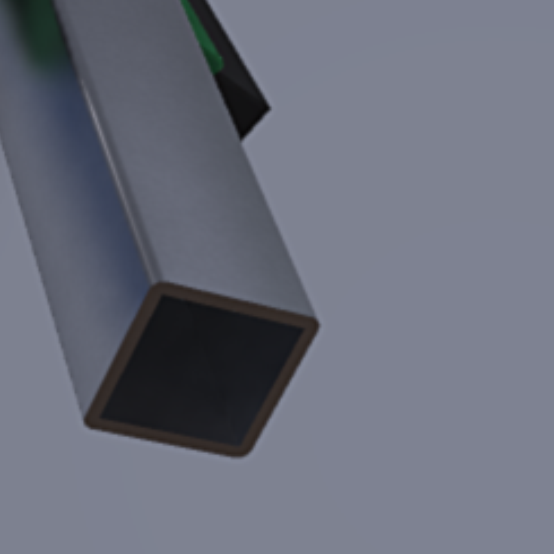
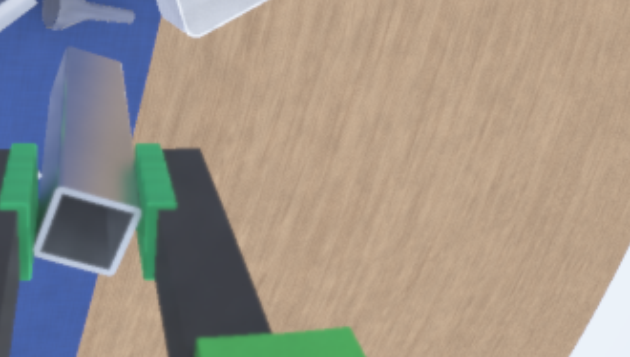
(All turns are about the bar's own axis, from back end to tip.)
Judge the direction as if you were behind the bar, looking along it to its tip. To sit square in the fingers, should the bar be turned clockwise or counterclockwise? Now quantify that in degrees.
counterclockwise, 18 deg
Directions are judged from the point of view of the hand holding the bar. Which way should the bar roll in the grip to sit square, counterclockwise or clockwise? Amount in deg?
counterclockwise, 18 deg
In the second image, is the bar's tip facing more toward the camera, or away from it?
away
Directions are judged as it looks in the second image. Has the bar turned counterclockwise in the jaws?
no
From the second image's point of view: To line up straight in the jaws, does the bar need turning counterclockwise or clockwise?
counterclockwise
